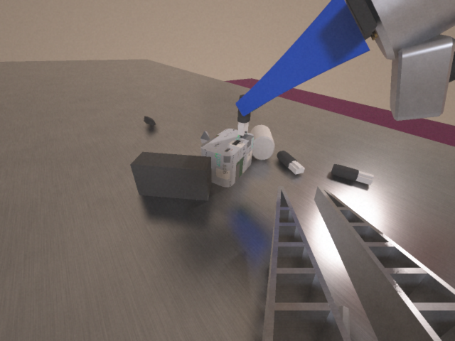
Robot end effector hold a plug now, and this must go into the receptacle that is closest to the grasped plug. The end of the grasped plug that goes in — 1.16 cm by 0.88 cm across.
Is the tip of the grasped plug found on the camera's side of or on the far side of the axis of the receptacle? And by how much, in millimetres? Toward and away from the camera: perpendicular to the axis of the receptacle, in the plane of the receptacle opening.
Unclear from this view: somewhere between 10 mm to the camera's side and 2 mm to the far side. A closer look or another angle would help.
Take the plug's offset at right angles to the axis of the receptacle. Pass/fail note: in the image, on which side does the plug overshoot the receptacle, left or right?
Left
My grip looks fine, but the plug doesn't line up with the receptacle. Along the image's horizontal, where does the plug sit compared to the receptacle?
To the left of it.
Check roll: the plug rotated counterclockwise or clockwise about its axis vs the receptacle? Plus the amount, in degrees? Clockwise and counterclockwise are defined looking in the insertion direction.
Can't tell exactly from this view: somewhere between 39° clockwise and 6° counterclockwise. A closer look or another angle would help.
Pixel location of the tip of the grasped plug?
(242, 133)
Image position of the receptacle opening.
(244, 136)
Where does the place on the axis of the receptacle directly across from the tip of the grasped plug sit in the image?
(244, 132)
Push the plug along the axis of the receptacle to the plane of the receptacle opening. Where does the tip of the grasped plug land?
(242, 137)
